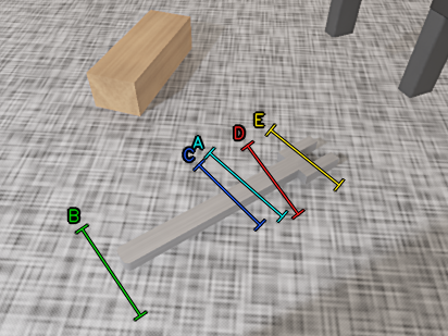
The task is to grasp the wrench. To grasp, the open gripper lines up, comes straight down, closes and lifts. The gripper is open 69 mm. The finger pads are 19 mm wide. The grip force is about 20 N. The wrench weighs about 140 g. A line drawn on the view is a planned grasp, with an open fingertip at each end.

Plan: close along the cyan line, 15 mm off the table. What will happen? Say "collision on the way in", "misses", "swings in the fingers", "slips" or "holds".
misses
